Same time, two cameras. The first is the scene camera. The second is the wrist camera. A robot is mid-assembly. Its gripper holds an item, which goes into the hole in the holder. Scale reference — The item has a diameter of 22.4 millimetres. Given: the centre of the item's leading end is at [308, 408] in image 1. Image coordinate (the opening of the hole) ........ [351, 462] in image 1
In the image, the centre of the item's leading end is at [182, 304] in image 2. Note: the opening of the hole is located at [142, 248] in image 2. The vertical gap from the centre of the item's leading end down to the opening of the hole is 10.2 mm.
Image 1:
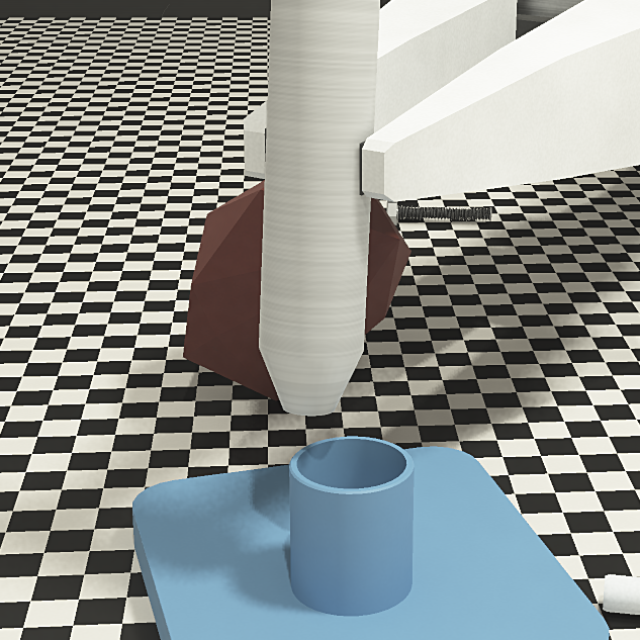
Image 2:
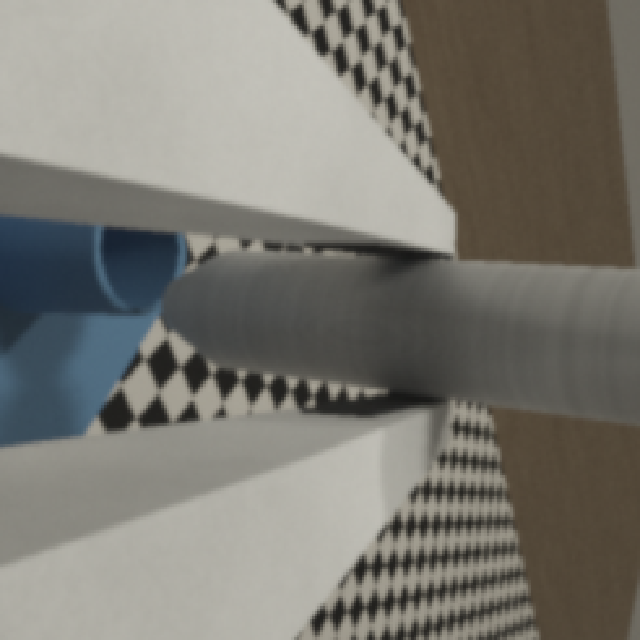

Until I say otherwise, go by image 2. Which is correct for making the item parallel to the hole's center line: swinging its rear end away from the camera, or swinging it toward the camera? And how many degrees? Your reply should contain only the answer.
Away, 9 deg

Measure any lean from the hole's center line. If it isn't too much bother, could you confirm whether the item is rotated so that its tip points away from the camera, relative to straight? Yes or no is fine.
Yes

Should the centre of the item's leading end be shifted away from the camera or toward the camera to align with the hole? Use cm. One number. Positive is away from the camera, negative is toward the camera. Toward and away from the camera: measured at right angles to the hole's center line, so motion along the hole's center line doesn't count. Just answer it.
0.03

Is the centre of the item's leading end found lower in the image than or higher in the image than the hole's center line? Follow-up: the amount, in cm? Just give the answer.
Lower, 1.08 cm

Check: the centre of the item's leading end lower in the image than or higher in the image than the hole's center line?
Lower

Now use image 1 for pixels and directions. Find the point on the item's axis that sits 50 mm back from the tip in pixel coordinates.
[318, 178]

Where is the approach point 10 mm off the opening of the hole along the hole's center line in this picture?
[351, 420]

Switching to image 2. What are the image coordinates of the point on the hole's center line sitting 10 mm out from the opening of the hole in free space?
[183, 248]

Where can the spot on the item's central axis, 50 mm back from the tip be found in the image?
[395, 324]

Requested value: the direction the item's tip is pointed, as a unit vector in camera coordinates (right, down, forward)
[-0.86, -0.05, 0.52]

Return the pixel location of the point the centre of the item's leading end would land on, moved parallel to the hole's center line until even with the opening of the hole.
[140, 303]

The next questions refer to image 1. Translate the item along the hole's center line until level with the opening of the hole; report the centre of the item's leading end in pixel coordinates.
[309, 451]
